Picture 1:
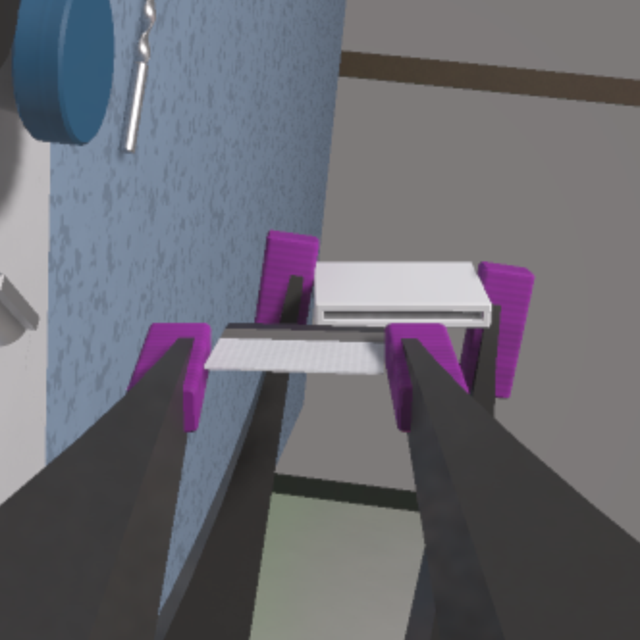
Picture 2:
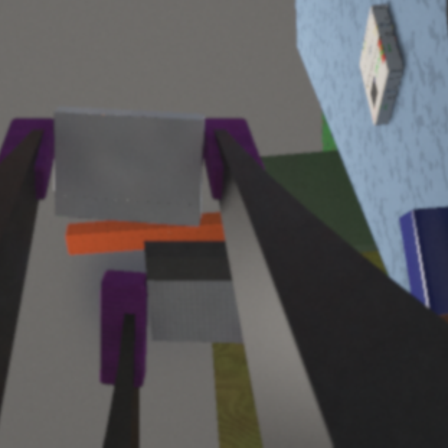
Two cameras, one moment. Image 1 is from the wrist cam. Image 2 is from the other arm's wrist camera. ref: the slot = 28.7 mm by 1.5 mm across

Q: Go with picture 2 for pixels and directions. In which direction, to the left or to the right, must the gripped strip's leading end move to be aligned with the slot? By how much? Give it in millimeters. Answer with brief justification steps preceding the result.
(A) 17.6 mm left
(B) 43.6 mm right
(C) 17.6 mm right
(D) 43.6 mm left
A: Leading end at [206, 241], slot at [127, 217]
Gap along the axis ≈ 3.9 mm
Pushed straight in, it lands at [207, 224]
Its miss has a component of 79.9 px to the right
Scale that way ≈ 4.55 px/mm
Offset = 79.9 / 4.55 = 17.6 mm
=> A

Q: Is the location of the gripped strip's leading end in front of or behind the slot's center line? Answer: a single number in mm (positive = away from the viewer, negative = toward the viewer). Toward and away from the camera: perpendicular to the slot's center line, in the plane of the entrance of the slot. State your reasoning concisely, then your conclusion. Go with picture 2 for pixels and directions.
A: Picture 2: leading end at [206, 241], slot at [127, 217]
Picture 1: leading end at [306, 326], slot at [403, 316]
Let g be the gap along the axis, d the offset away from picture 2's camera, and s the offset to the right in picture 2
s ≈ 17.6 mm
In picture 2 it looks 4.7 mm out along the axis: 0.93 g - 0.38 d + 0.02 s = 4.7
In picture 1 it looks -2.5 mm out along the axis: 0.37 g - 0.87 d - 0.32 s = -2.5
Solving: g = 3.9 mm, d = -2.0 mm
=> -2.0

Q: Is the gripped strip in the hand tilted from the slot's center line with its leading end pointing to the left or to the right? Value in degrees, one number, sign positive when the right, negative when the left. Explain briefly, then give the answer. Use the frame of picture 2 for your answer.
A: Leading end at [206, 241]
20 mm back along its center line: [210, 318]
If it were straight, that would be at [202, 323]
The difference has a component of 8.2 px to the right
At about 4.43 px/mm, that's 8.2 / 4.43 = 1.9 mm
Its tail end leans asin(1.9 / 20) = 5° that way, so its leading end points to the left
=> -5

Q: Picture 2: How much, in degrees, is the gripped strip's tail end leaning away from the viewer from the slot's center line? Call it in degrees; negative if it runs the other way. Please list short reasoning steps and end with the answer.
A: Leading end at [206, 241]
20 mm back along its center line: [210, 318]
If it were straight, that would be at [202, 323]
The difference has a component of 4.9 px away from the viewer
At about 2.26 px/mm, that's 4.9 / 2.26 = 2.2 mm
Its tail end leans asin(2.2 / 20) = 6° that way, so its leading end points toward the viewer
=> 6
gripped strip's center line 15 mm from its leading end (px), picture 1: [299, 349]
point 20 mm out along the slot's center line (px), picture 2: [126, 300]
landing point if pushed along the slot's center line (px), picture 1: [306, 318]
